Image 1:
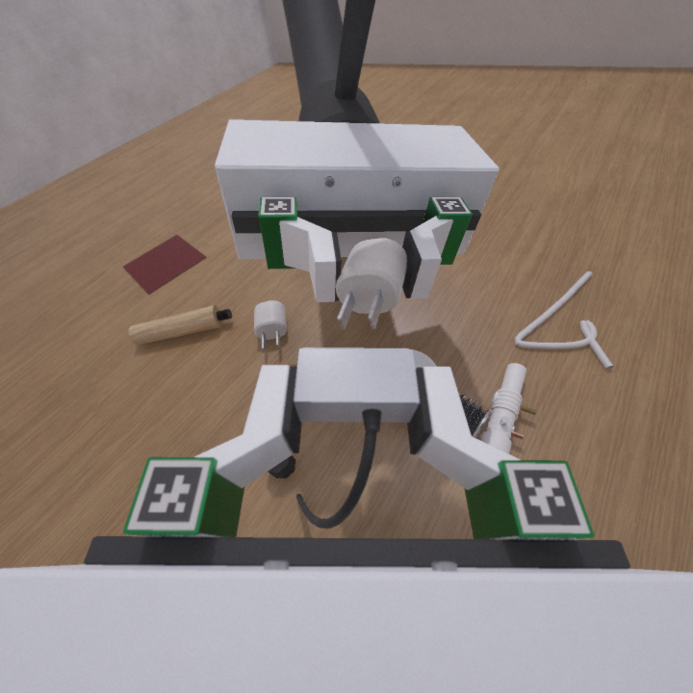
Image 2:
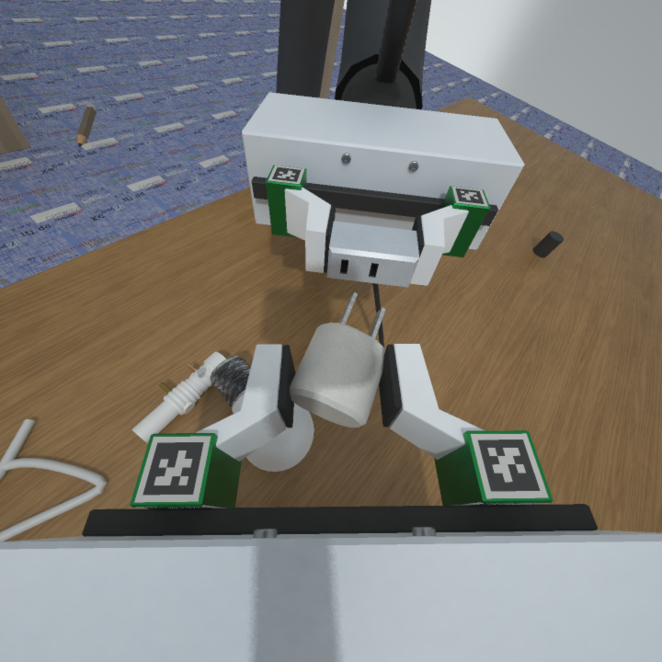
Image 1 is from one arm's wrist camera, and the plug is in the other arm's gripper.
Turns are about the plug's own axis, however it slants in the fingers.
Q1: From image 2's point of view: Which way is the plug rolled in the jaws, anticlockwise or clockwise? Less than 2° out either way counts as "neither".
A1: Clockwise
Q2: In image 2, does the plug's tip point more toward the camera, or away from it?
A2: Away
